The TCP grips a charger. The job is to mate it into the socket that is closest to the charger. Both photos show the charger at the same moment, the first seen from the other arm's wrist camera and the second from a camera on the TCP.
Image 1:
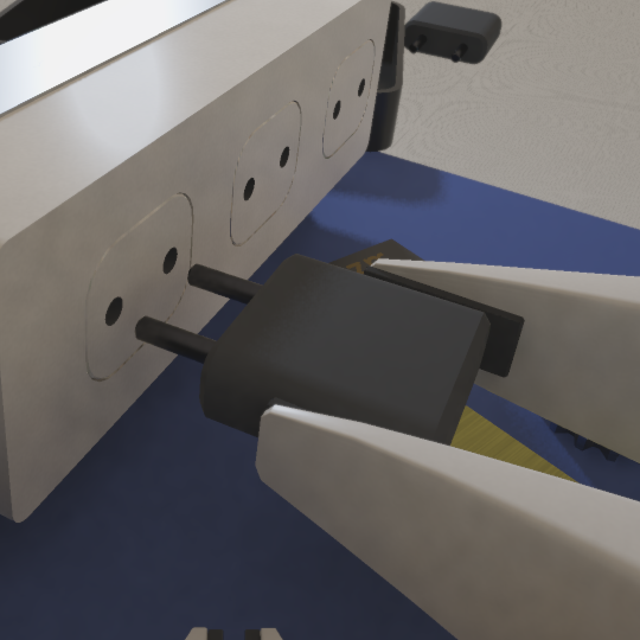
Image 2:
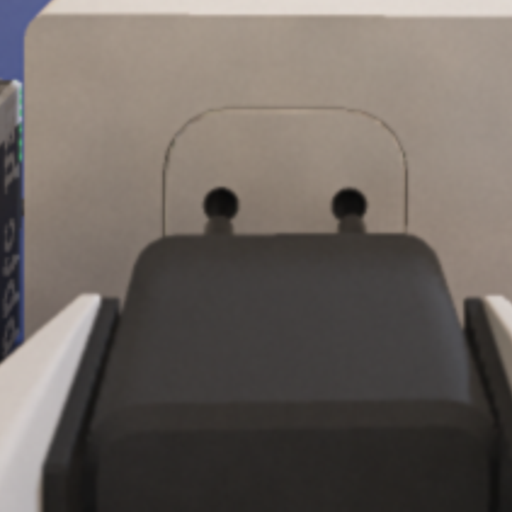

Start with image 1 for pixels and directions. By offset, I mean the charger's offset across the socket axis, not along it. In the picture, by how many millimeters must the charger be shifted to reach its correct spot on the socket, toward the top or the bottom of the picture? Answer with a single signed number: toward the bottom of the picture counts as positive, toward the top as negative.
-1 mm
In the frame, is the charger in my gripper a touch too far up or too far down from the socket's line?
down
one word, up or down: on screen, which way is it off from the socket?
down
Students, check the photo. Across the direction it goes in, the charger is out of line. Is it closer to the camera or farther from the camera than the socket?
Farther
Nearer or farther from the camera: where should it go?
nearer
